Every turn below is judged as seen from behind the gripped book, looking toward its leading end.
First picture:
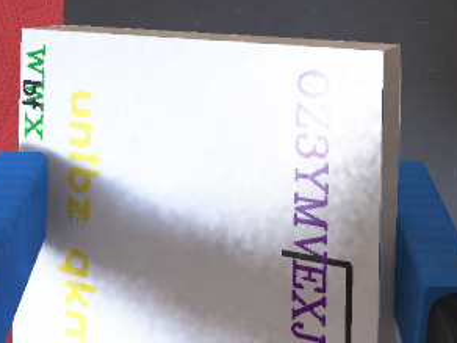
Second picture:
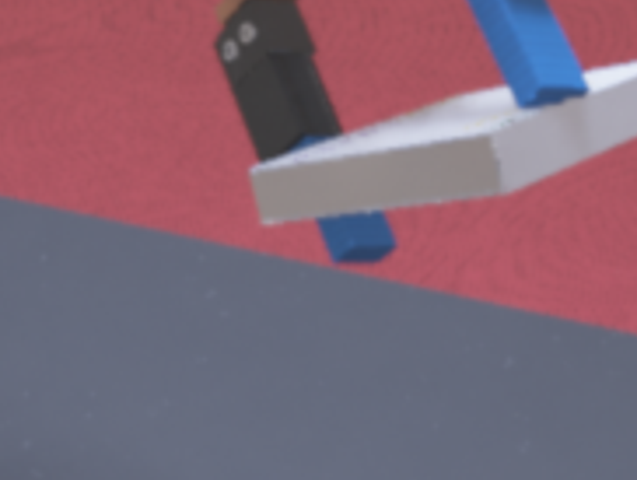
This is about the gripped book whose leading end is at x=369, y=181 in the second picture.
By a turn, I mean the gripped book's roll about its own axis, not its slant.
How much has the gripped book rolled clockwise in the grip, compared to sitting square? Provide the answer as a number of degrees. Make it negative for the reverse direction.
-26
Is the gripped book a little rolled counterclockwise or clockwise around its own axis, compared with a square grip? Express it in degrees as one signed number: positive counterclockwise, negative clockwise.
26
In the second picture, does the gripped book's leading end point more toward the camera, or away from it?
toward
